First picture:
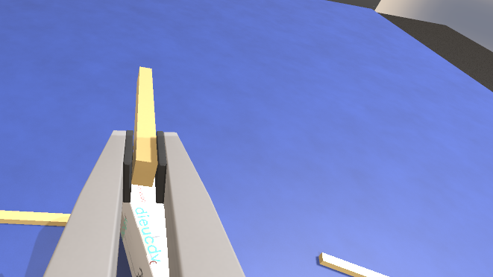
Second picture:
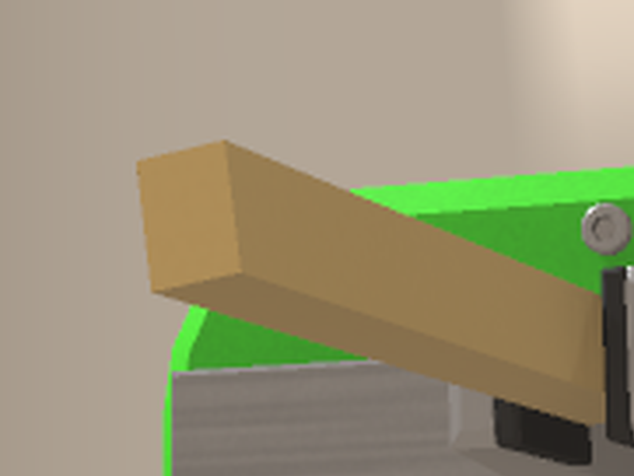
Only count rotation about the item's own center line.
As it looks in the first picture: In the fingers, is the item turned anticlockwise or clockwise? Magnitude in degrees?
7.9 deg clockwise
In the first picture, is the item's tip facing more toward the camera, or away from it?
away
